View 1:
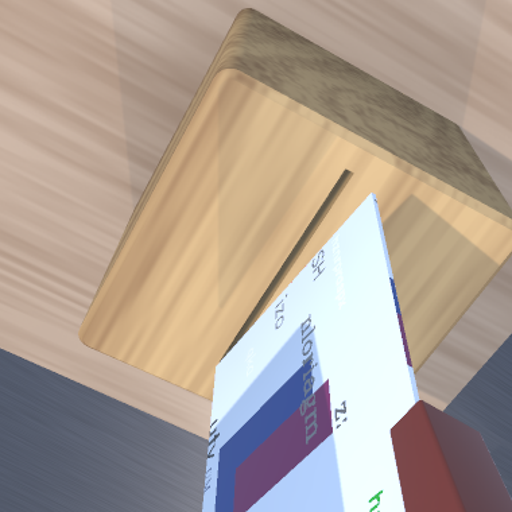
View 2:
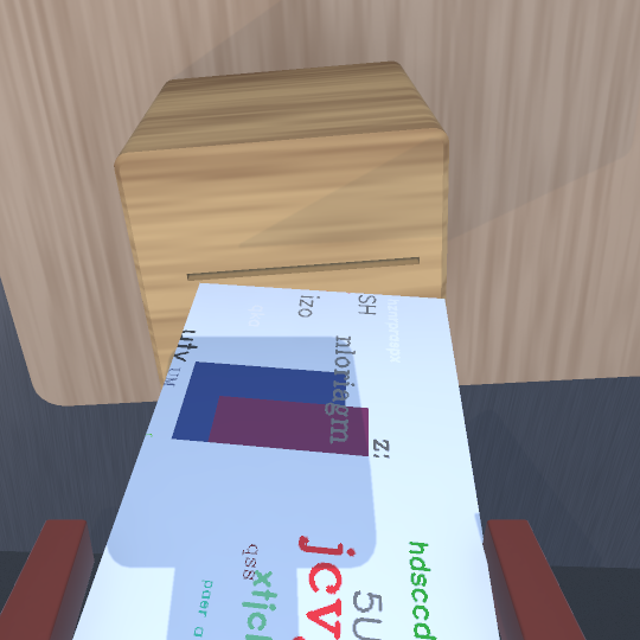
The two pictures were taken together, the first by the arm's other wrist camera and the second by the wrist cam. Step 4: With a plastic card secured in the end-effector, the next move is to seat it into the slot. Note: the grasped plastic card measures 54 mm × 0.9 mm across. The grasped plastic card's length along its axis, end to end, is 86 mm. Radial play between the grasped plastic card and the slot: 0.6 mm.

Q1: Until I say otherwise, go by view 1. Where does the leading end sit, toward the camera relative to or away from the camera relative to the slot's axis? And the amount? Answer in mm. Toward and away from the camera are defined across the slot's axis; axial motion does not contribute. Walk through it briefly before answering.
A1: View 1: leading end at (288, 287), slot at (282, 273)
View 2: leading end at (320, 291), slot at (302, 269)
Let g be the gap along the axis, d the offset away from view 1's camera, and s the offset to the right in view 1
s ≈ 1.5 mm
In view 1 it looks 2.6 mm out along the axis: 0.53 g + 0.85 d - 0.01 s = 2.6
In view 2 it looks 3.6 mm across the axis (right is positive): -0.86 d + 0.51 s = 3.6
Solving: g = 10.2 mm, d = -3.3 mm
=> 3.3 mm toward
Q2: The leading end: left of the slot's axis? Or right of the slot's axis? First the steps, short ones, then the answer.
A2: Leading end at (288, 287), slot at (282, 273)
Gap along the axis ≈ 10.5 mm
Pushed straight in, it lands at (289, 260)
Its miss has a component of 6.9 px right
Scale that way ≈ 4.71 px/mm
Offset = 6.9 / 4.71 = 1.5 mm
=> Right
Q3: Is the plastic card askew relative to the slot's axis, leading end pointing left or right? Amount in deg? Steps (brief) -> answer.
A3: Leading end at (288, 287)
30 mm back along its center line: (291, 409)
If it were straight, that would be at (287, 390)
The difference has a component of 4.2 px right
At about 6.22 px/mm, that's 4.2 / 6.22 = 0.7 mm
Its rear end leans asin(0.7 / 30) = 1° that way, so its leading end points left
=> 1° left
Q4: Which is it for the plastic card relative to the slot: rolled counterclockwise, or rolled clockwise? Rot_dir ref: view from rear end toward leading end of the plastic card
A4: Clockwise
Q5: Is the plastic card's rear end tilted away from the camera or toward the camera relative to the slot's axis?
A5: Away
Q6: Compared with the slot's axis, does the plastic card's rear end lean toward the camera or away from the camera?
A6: Away
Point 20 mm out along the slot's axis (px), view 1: (280, 330)
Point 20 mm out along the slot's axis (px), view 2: (304, 320)
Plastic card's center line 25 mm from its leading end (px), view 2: (311, 377)
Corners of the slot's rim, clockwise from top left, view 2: (188, 273), (418, 256), (418, 264), (189, 280)
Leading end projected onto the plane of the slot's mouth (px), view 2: (318, 266)
